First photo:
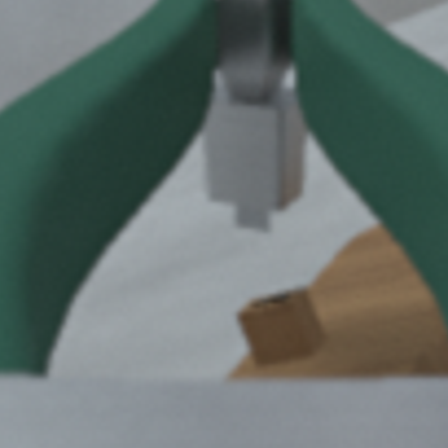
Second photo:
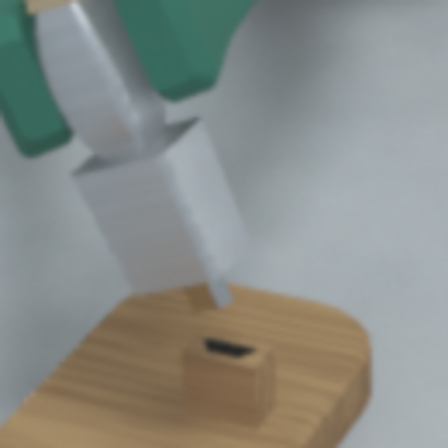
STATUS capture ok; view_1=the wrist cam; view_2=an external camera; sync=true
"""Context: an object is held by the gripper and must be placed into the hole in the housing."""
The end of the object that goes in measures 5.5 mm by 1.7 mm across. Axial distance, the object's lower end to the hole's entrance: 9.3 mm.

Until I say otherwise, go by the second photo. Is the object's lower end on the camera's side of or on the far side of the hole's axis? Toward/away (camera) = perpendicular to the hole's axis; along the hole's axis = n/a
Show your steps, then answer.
The second photo: tip at [210, 307], hole at [227, 348]
The first photo: tip at [254, 227], hole at [270, 300]
Let g be the gap along the axis, d the offset away from the second photo's camera, and s the offset to the right in the second photo
s ≈ -1.6 mm
In the second photo it looks 4.7 mm out along the axis: 0.84 g + 0.54 d = 4.7
In the first photo it looks 10.5 mm out along the axis: 0.96 g - 0.27 d + 0.01 s = 10.5
Solving: g = 9.3 mm, d = -5.8 mm
=> Camera's side
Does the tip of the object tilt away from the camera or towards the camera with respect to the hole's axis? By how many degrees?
12° towards
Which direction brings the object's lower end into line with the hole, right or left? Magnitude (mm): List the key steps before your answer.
Tip at [210, 307], hole at [227, 348]
Gap along the axis ≈ 9.3 mm
Pushed straight in, it lands at [215, 377]
Its miss has a component of 14.1 px left
Scale that way ≈ 8.83 px/mm
Offset = 14.1 / 8.83 = 1.6 mm
=> 1.6 mm right
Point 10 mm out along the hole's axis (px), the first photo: [244, 236]
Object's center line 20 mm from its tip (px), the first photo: [254, 93]
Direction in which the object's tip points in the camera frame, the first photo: [0.00, 0.97, 0.25]
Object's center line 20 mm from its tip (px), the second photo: [135, 146]
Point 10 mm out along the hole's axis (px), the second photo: [223, 273]
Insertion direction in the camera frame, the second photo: [0.02, 0.82, 0.57]
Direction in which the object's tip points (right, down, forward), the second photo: [0.38, 0.84, 0.38]
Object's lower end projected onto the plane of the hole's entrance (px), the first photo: [278, 285]
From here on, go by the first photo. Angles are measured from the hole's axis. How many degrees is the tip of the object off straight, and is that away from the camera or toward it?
12°, away from the camera
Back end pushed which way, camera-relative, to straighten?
Away from the camera.
